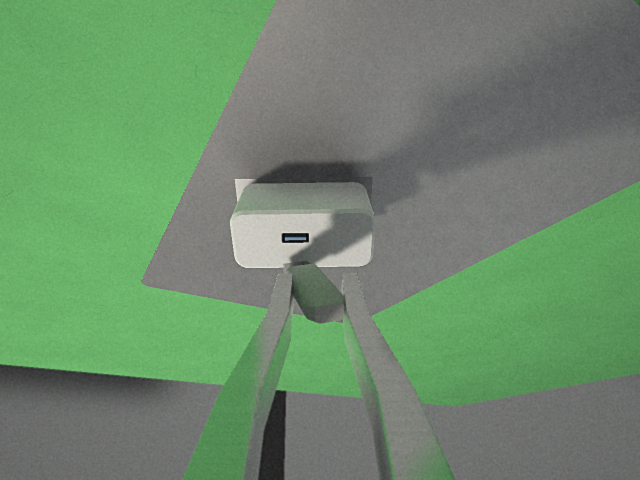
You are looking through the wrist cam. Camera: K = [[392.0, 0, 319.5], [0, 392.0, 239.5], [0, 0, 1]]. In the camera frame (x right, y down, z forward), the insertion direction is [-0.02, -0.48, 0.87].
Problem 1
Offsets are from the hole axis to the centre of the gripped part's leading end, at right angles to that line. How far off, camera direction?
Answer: 14.1 mm too far from the camera.
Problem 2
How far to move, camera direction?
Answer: 14.1 mm toward the camera.
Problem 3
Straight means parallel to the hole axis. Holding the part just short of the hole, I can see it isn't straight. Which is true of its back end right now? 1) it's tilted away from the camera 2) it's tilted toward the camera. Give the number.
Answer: 2
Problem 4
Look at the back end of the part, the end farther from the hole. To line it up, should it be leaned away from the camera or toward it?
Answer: Away
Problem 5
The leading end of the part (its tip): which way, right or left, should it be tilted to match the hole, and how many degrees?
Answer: Right, 14°
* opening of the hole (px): [295, 237]
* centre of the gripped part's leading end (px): [295, 266]
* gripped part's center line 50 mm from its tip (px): [327, 310]
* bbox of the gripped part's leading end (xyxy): [283, 260, 308, 272]
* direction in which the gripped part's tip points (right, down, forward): [-0.28, -0.25, 0.93]
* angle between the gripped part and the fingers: 22 deg
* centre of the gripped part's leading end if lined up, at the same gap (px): [295, 240]
